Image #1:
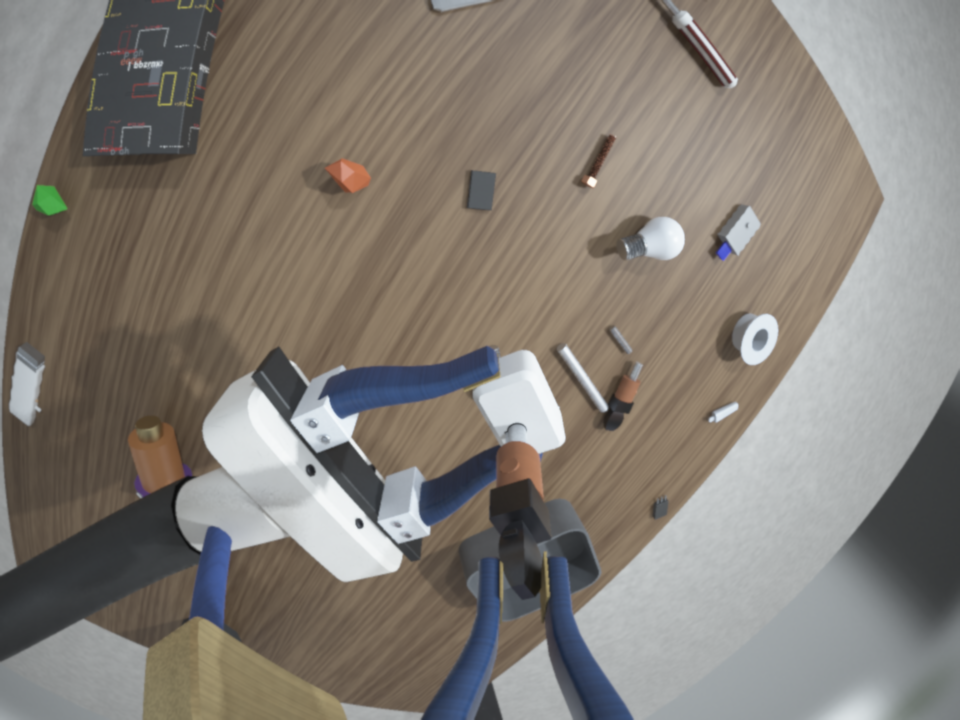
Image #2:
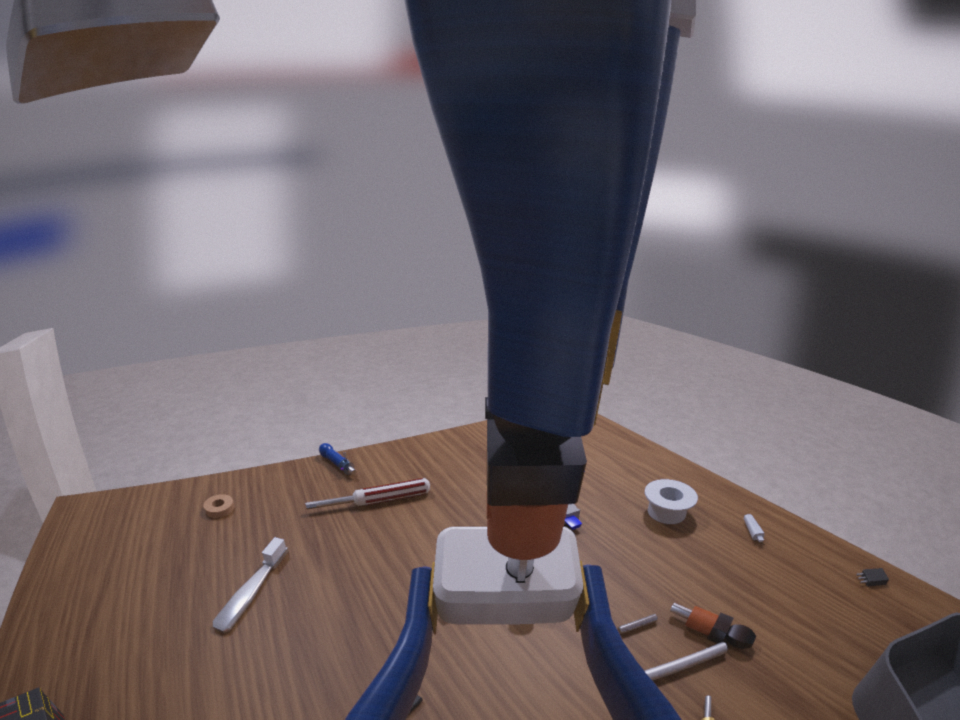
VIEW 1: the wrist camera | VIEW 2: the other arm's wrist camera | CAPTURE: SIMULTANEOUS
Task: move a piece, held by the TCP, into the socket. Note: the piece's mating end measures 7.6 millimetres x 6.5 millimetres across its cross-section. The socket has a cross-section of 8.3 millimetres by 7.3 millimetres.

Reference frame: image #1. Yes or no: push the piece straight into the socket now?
Yes. It's lined up and straight, so guide it straight in.
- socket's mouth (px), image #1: (516, 430)
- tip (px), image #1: (517, 430)
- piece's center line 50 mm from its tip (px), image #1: (521, 542)
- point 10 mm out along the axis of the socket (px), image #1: (517, 448)
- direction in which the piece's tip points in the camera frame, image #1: [0.04, -0.51, 0.86]
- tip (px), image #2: (520, 567)
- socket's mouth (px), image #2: (519, 567)
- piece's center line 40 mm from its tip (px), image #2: (532, 459)
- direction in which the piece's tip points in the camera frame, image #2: [0.00, 0.84, 0.54]
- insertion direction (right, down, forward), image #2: [0.00, 0.84, 0.54]
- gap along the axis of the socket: 0.2 mm
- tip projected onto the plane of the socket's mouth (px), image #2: (520, 567)
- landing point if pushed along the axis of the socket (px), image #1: (517, 430)
